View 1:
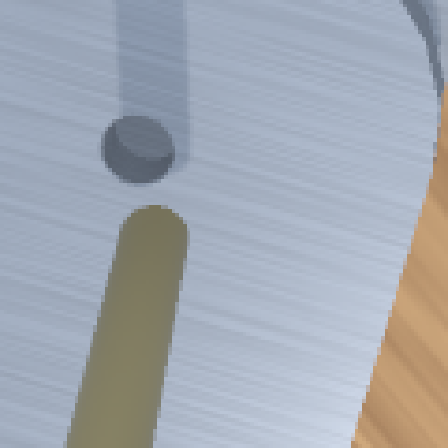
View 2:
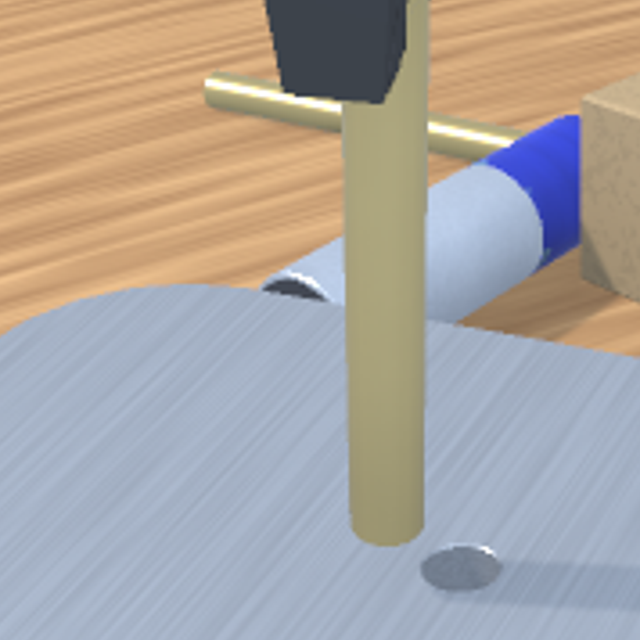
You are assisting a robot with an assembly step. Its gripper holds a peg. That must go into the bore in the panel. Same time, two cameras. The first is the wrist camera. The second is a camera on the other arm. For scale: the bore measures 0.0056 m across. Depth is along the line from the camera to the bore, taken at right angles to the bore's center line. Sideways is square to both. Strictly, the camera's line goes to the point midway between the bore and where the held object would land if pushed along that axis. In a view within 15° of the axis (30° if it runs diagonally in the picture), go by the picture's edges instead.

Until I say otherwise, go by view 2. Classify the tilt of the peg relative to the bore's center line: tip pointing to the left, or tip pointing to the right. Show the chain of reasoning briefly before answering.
Tip at [387, 521]
30 mm back along its center line: [385, 146]
If it were straight, that would be at [364, 120]
The difference has a component of 20.6 px to the right
At about 16.35 px/mm, that's 20.6 / 16.35 = 1.3 mm
Its tail end leans asin(1.3 / 30) = 2° that way, so its tip points to the left
Answer: left

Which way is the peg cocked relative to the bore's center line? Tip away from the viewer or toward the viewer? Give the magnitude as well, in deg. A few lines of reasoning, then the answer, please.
Tip at [387, 521]
30 mm back along its center line: [385, 146]
If it were straight, that would be at [364, 120]
The difference has a component of 24.0 px toward the viewer
At about 6.45 px/mm, that's 24.0 / 6.45 = 3.7 mm
Its tail end leans asin(3.7 / 30) = 7° that way, so its tip points away from the viewer
Answer: away, 7 deg

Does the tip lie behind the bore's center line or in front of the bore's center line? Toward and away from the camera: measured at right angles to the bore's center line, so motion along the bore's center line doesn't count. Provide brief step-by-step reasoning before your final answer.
View 2: tip at [387, 521], bore at [461, 567]
View 1: tip at [154, 238], bore at [137, 150]
Let g be the gap along the axis, d the offset away from view 2's camera, and s the offset to the right in view 2
s ≈ -5.0 mm
In view 2 it looks 3.4 mm out along the axis: 0.82 g + 0.58 d + 0.01 s = 3.4
In view 1 it looks 4.0 mm across the axis (right is positive): -0.8 d - 0.6 s = 4.0
Solving: g = 5.1 mm, d = -1.2 mm
Answer: in front
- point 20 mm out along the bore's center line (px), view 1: [76, 273]
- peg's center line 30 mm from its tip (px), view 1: [111, 433]
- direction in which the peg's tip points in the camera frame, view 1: [0.00, -0.22, 0.98]
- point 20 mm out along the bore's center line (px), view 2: [451, 319]
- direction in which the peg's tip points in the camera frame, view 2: [-0.06, 0.77, 0.64]
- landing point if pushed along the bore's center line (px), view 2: [391, 581]
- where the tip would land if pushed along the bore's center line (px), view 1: [167, 208]
